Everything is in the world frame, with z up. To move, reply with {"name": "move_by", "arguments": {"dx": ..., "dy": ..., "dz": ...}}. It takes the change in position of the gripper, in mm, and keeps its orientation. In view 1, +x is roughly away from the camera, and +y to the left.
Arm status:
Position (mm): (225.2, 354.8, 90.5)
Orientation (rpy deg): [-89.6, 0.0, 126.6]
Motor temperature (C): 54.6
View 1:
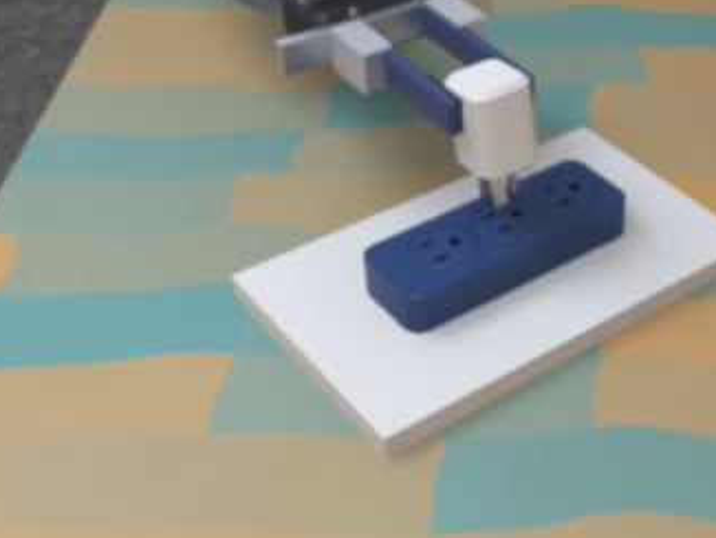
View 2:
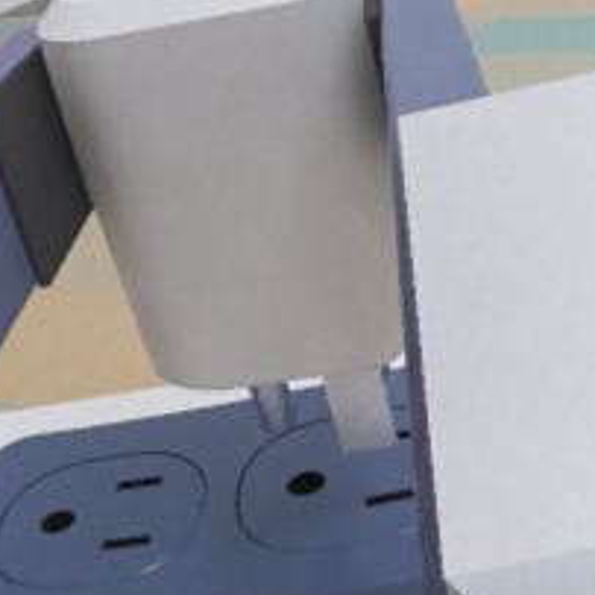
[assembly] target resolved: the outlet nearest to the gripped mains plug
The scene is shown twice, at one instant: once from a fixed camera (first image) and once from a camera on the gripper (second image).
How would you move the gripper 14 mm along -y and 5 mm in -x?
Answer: {"name": "move_by", "arguments": {"dx": -5.0, "dy": -14.0, "dz": 0.0}}
